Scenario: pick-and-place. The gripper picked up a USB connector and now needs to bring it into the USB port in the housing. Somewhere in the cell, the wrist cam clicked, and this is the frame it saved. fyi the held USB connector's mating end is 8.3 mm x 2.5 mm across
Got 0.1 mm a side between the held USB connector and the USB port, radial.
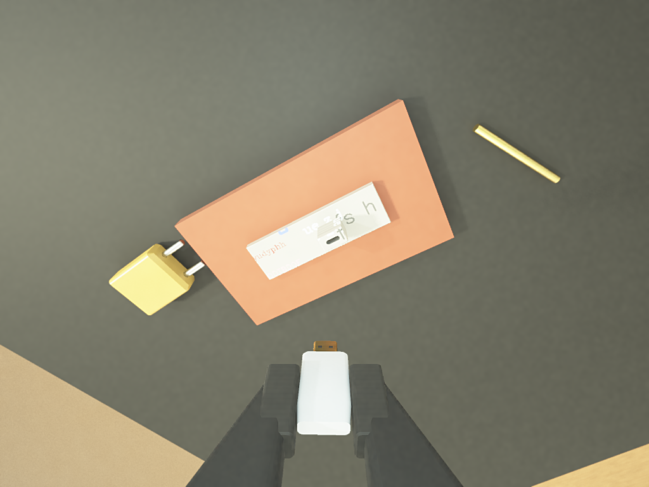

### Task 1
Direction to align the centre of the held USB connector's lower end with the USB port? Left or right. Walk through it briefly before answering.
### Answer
Tip at (325, 343), USB port at (332, 240)
Gap along the axis ≈ 77.3 mm
Pushed straight in, it lands at (321, 243)
Its miss has a component of 12.1 px left
Scale that way ≈ 1.75 px/mm
Offset = 12.1 / 1.75 = 6.9 mm
So: right
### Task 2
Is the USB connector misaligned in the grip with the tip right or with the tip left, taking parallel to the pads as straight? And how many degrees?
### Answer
right, 1 deg
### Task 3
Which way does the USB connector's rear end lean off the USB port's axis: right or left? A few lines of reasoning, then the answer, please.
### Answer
Tip at (325, 343)
30 mm back along its center line: (323, 418)
If it were straight, that would be at (329, 424)
The difference has a component of 4.5 px left
At about 3.68 px/mm, that's 4.5 / 3.68 = 1.2 mm
Its rear end leans asin(1.2 / 30) = 2° that way, so its tip points right
So: left
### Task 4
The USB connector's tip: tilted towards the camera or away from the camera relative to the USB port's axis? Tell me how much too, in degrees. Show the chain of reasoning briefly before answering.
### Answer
Tip at (325, 343)
30 mm back along its center line: (323, 418)
If it were straight, that would be at (329, 424)
The difference has a component of 6.5 px towards the camera
At about 2.31 px/mm, that's 6.5 / 2.31 = 2.8 mm
Its rear end leans asin(2.8 / 30) = 5° that way, so its tip points away from the camera
So: away, 5 deg
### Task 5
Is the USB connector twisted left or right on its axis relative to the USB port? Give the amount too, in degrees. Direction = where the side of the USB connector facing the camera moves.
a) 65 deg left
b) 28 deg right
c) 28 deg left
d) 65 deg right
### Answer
b
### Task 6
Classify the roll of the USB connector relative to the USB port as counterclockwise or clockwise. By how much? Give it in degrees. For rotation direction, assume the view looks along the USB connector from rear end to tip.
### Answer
clockwise, 28 deg
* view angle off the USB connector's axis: 40 deg
